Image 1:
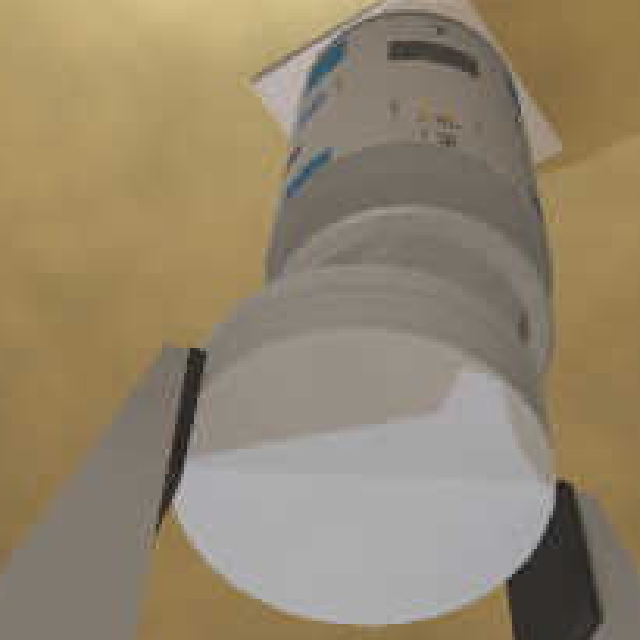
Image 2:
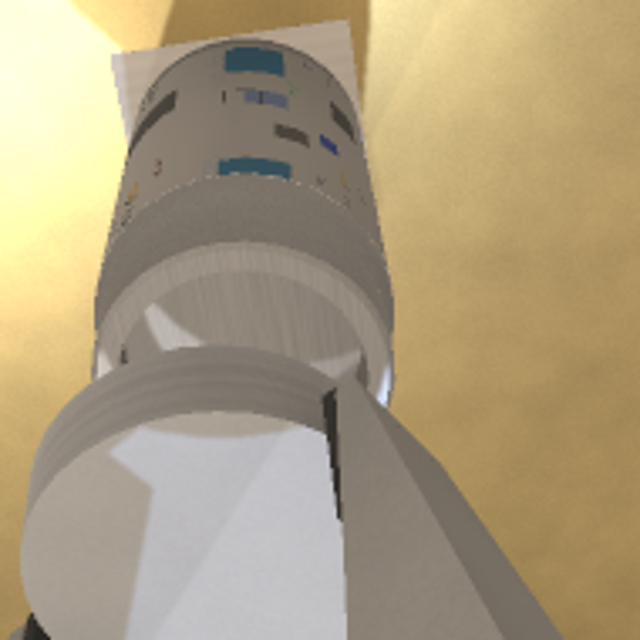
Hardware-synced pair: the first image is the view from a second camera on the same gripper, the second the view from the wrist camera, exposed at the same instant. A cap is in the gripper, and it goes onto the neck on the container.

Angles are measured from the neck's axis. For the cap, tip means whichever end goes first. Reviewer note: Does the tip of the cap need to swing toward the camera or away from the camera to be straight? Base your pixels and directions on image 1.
The tip needs to swing 4° away from the camera.

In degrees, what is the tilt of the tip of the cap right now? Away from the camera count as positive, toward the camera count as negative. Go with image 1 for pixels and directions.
-4°

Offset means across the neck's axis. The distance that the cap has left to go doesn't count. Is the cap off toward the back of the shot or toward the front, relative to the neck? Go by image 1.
Toward the front

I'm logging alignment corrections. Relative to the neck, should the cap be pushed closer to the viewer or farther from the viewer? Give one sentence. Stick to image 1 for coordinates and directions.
It should be pushed farther from the viewer.

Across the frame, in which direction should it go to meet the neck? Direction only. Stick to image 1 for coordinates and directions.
right

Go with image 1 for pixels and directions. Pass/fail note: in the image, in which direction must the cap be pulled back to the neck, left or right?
Right
